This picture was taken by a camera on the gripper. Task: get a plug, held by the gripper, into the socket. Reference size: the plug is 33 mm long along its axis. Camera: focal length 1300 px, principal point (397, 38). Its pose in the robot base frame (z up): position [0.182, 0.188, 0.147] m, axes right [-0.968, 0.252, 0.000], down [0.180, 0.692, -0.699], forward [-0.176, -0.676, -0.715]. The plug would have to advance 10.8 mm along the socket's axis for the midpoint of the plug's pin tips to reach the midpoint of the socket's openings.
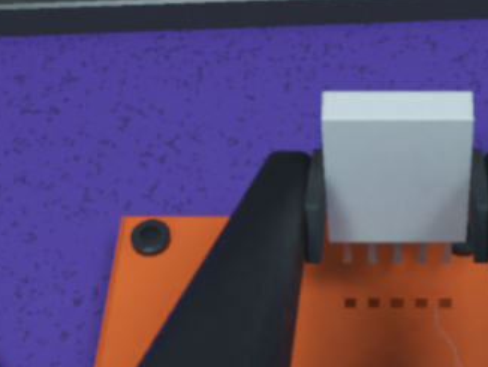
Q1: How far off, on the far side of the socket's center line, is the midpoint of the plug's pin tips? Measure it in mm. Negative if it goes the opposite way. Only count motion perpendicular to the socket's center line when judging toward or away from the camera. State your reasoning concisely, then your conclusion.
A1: Tip at (397, 260), socket at (397, 302)
Gap along the axis ≈ 10.8 mm
Pushed straight in, it lands at (397, 302)
Its miss has a component of 0.3 px to the near side
Scale that way ≈ 5.83 px/mm
Offset = 0.3 / 5.83 = 0.1 mm
Answer: -0.1
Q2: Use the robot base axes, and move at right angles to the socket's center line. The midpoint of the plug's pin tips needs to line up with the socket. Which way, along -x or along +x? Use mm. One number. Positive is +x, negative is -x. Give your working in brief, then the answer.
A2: Move right ≈ 0.0 mm, along [-0.97, 0.25, 0.00]
Move to the far side ≈ 0.0 mm, along [-0.25, -0.97, 0.00]
x: 0.0 × -0.97 + 0.0 × -0.25 = 0.0 mm
Answer: 0.0
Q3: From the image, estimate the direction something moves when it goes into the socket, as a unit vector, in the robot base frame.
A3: [0.00, 0.00, -1.00]
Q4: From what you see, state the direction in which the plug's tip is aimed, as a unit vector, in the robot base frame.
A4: [0.00, 0.00, -1.00]
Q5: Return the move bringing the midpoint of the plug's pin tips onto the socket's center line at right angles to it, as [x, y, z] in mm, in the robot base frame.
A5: [0.0, 0.0, 0.0]
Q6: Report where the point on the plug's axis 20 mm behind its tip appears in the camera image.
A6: (397, 172)
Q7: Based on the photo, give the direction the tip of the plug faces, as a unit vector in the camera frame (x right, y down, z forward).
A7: [0.00, 0.70, 0.72]
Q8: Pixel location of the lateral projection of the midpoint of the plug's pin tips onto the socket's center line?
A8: (397, 259)
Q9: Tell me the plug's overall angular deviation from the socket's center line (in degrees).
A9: 0
